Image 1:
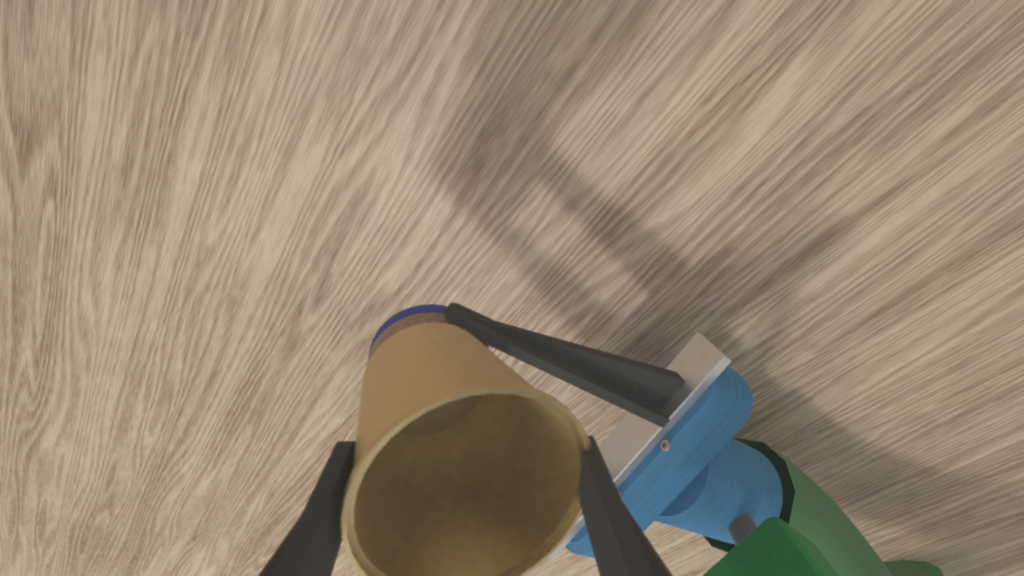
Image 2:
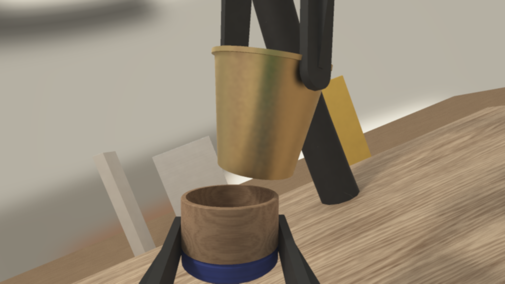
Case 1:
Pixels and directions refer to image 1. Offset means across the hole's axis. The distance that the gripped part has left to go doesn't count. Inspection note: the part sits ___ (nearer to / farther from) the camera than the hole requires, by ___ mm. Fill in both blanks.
Nearer to, 16 mm
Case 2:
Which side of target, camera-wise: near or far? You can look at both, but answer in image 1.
Near.
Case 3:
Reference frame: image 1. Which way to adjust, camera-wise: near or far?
Far.
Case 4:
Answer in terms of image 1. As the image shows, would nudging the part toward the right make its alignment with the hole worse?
No
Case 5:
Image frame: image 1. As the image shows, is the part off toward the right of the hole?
No
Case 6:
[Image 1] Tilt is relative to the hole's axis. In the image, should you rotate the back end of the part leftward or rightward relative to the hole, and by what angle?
Leftward, 11°
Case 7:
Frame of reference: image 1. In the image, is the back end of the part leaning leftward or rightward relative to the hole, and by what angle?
Rightward, 11°
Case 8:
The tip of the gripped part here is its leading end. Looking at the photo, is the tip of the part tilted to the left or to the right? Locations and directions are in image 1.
To the left.
